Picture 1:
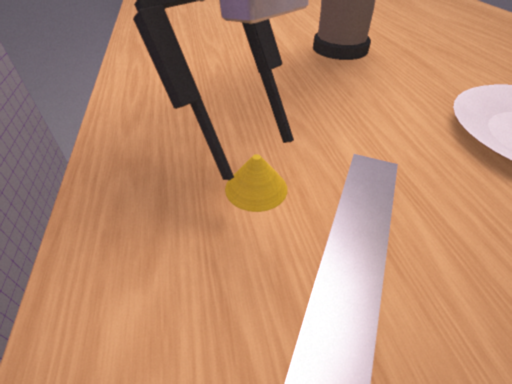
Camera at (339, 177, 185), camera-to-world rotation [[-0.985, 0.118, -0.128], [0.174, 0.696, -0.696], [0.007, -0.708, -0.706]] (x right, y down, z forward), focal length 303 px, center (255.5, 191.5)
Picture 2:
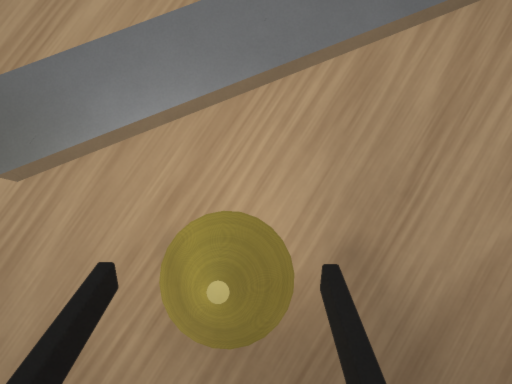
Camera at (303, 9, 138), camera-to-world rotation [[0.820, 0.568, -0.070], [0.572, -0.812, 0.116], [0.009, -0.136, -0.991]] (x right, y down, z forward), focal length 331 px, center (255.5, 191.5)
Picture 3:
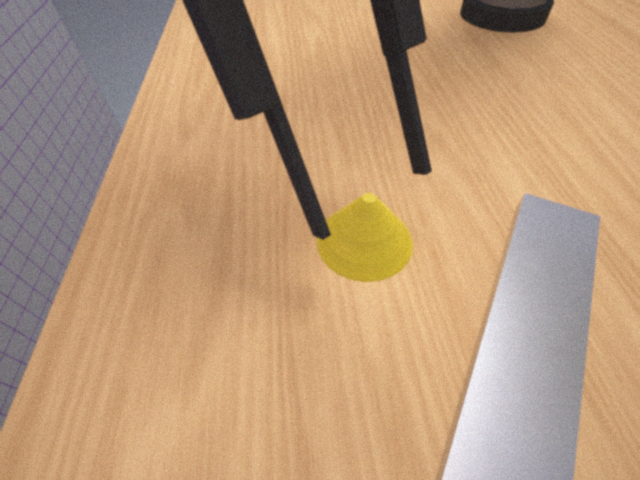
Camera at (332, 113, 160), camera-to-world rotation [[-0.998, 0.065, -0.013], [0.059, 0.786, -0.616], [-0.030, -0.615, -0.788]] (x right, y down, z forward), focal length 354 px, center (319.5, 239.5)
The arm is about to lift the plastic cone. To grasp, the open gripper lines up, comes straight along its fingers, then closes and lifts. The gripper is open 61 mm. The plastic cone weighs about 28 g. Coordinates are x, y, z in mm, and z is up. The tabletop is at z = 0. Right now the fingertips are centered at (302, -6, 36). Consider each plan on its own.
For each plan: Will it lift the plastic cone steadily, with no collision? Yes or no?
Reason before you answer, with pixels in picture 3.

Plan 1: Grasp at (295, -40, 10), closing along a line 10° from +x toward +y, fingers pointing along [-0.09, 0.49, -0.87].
Open fingertips: (324, 200) and (421, 181)
Their height above the table: 10 mm
Way in: clear.
Between the pads: nothing. They close 4 mm short of it.
Answer: No

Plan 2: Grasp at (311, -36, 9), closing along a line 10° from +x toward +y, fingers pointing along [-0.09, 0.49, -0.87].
Open fingertips: (298, 207) and (396, 188)
Their height above the table: 9 mm
Way in: clear.
Between the pads: nothing. They close 3 mm short of it.
Answer: No
